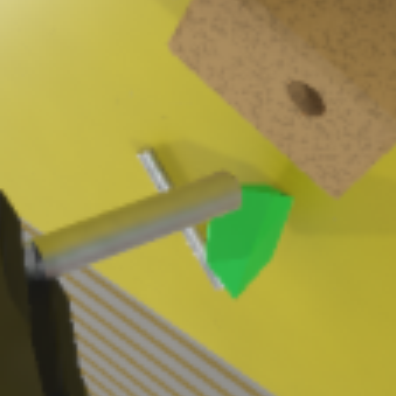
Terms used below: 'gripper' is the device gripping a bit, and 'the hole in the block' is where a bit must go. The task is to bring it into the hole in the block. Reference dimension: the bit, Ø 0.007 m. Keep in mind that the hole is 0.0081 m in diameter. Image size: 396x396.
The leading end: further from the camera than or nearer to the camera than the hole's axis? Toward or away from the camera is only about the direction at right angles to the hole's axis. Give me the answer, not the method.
Nearer

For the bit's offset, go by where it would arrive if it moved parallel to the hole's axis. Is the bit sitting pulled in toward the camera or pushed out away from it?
Pulled in toward the camera, 2.2 mm.

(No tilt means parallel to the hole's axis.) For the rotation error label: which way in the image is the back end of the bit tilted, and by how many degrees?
Left, 21.6°

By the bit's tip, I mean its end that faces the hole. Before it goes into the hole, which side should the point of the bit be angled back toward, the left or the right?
It should be angled back toward the left.
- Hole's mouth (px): (304, 99)
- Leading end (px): (232, 188)
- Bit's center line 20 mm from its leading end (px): (131, 225)
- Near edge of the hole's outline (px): (313, 90)
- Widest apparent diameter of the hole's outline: 46 px
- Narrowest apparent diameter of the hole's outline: 25 px
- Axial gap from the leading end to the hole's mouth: 25.1 mm
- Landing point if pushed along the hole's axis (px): (316, 101)
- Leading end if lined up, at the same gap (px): (221, 186)
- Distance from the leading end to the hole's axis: 2.7 mm
